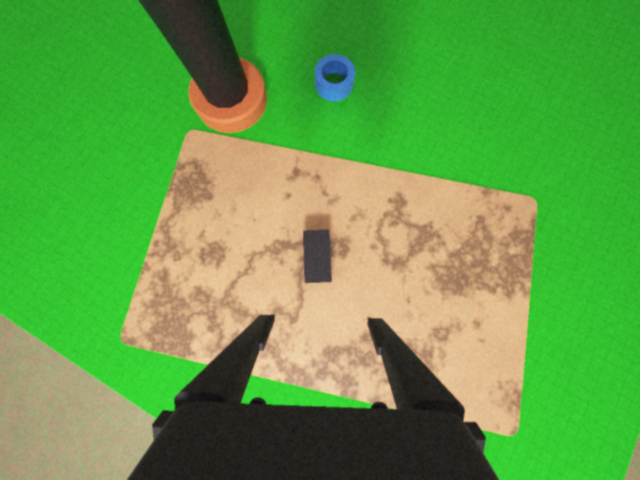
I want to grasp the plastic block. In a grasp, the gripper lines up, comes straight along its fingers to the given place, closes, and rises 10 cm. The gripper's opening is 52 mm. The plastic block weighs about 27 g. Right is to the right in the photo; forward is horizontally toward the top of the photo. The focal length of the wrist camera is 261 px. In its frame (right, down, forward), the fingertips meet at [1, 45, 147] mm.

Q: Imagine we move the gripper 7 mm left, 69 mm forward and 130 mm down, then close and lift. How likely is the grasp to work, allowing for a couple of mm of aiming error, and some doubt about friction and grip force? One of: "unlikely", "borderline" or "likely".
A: likely

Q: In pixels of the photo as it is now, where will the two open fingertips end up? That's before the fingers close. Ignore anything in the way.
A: [291, 237] and [338, 239]
